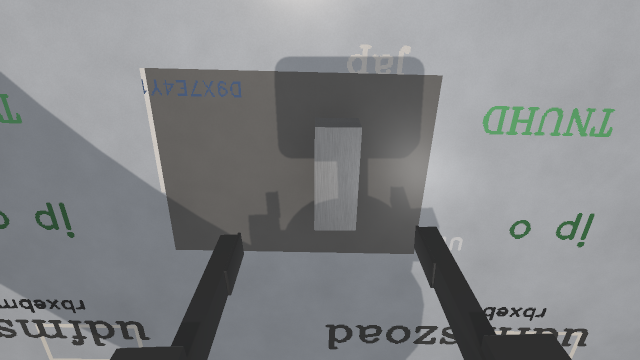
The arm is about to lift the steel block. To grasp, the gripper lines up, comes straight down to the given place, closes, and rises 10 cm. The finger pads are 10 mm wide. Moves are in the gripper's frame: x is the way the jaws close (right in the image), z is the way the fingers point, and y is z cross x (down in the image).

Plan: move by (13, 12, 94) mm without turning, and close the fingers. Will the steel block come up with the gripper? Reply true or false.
true
